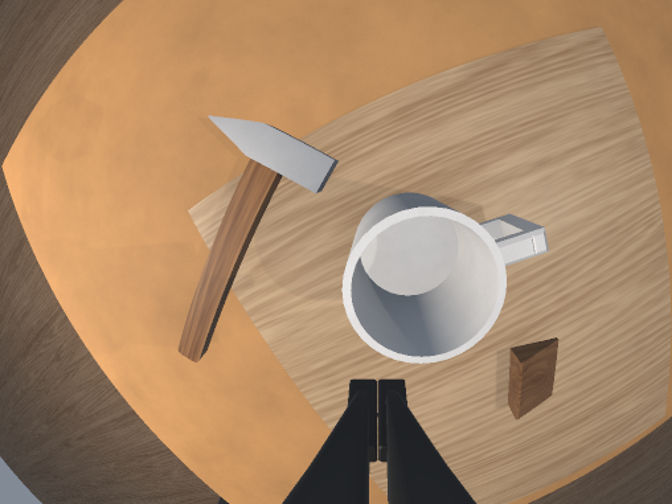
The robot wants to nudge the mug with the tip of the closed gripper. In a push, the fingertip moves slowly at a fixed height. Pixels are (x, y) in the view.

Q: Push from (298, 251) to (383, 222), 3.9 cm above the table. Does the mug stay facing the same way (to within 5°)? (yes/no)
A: no
